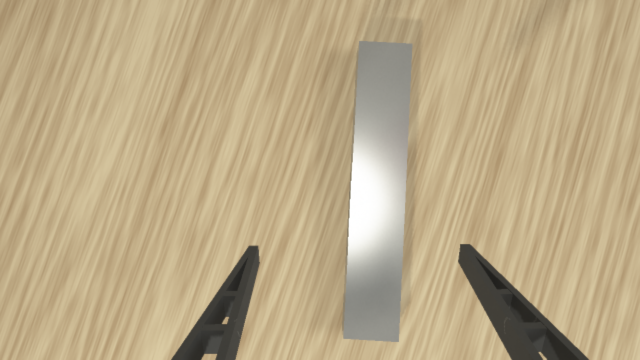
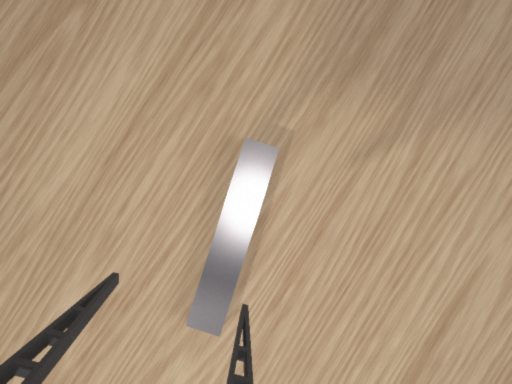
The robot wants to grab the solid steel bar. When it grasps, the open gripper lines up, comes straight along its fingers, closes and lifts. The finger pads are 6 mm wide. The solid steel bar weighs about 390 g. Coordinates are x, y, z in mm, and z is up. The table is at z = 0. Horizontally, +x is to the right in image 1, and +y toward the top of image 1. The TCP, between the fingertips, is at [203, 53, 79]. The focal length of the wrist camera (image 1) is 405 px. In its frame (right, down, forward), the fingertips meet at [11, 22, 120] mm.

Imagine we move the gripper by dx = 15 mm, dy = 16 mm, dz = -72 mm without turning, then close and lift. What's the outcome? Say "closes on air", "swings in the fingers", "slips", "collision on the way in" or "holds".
holds
